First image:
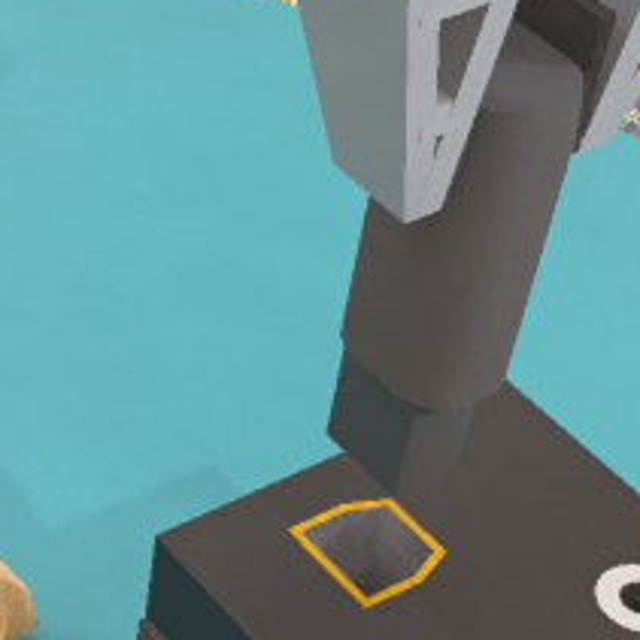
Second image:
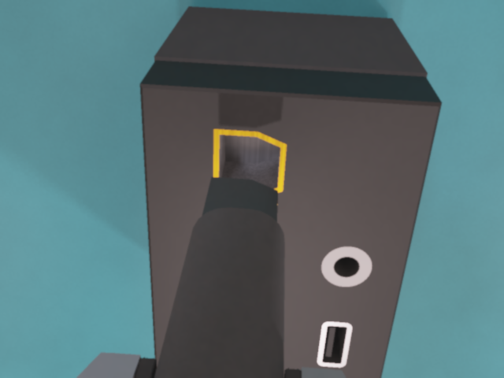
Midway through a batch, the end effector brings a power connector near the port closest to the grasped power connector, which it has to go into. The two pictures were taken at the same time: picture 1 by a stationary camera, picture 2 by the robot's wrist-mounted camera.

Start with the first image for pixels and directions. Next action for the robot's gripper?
It's lined up and straight, so slide it straight in.
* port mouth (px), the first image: (372, 546)
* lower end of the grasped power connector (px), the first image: (397, 449)
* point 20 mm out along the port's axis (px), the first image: (402, 427)
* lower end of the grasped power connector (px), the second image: (243, 209)
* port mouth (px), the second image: (249, 166)
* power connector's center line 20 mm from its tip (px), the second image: (234, 280)
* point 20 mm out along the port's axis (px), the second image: (241, 219)
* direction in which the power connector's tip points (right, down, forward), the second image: [0.05, -0.50, 0.87]
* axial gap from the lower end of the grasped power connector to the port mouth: 16.5 mm
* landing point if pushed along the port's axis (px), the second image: (249, 166)
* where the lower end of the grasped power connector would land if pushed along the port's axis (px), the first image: (373, 546)
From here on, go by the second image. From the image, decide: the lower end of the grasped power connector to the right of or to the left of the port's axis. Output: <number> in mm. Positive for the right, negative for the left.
0.1
